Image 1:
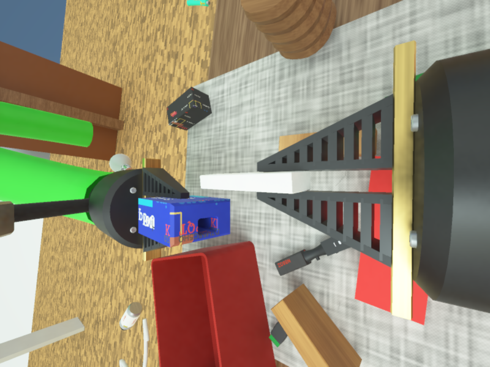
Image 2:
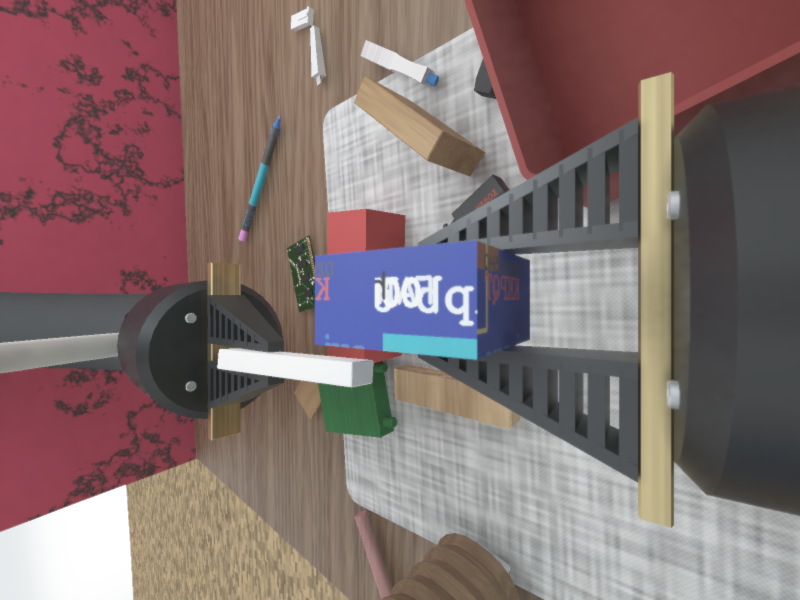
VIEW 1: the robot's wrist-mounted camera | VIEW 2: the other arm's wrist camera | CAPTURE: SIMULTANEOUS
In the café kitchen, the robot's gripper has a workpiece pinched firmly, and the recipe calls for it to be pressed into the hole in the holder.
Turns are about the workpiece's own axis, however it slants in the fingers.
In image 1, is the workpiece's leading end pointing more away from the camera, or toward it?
Away

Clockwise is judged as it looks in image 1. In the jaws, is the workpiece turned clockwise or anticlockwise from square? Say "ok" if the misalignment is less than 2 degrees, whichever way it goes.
Anticlockwise

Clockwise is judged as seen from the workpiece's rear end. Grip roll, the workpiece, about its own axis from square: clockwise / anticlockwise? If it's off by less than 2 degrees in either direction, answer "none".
Anticlockwise

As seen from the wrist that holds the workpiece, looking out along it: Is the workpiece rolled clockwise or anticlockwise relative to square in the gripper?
Anticlockwise
